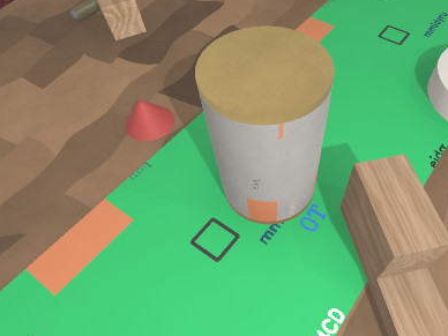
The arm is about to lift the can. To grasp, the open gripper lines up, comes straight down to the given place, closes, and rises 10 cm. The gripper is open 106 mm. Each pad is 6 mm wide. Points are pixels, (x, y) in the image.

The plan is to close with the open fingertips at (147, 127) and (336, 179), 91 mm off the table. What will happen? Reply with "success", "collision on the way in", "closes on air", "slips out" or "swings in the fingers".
closes on air
